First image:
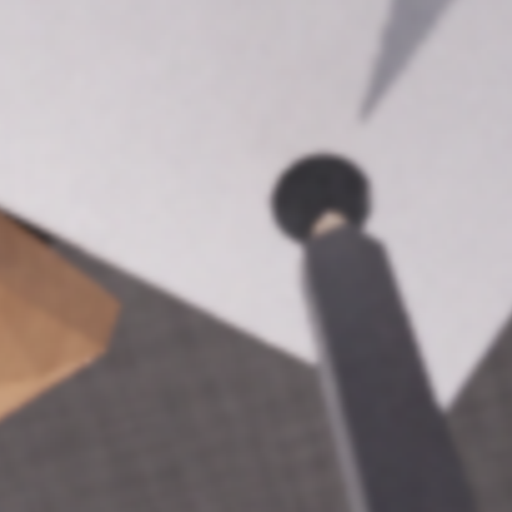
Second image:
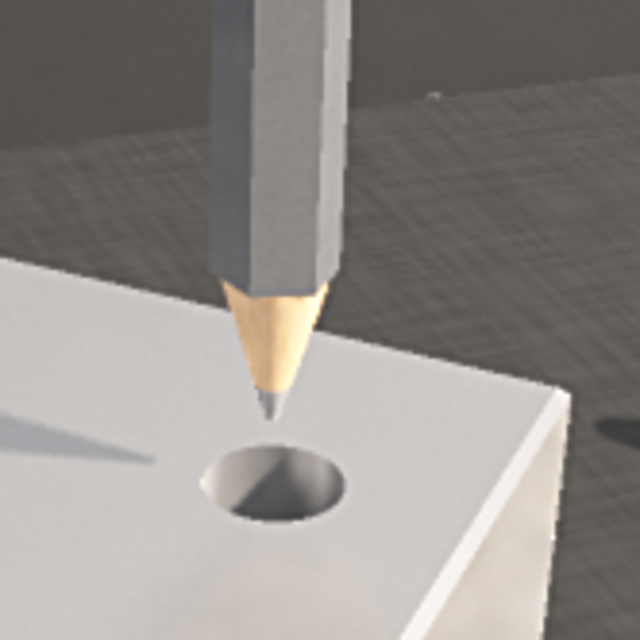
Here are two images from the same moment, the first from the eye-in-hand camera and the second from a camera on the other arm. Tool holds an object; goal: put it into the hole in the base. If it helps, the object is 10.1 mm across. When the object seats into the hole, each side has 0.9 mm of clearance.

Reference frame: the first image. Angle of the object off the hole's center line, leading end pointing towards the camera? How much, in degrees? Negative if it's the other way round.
0
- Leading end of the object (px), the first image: [328, 218]
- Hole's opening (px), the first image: [322, 201]
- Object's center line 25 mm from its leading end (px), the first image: [355, 309]
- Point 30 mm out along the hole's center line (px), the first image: [352, 308]
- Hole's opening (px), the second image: [274, 482]
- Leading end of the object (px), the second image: [271, 417]
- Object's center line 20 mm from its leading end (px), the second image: [277, 190]
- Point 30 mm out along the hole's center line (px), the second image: [283, 144]
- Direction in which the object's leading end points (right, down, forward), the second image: [-0.08, 0.80, 0.60]
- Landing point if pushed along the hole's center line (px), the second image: [269, 482]
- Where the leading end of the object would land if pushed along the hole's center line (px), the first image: [323, 198]
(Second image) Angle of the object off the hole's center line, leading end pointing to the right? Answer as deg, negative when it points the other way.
0
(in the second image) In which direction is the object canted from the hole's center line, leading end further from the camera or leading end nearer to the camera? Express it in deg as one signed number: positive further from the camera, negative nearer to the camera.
0
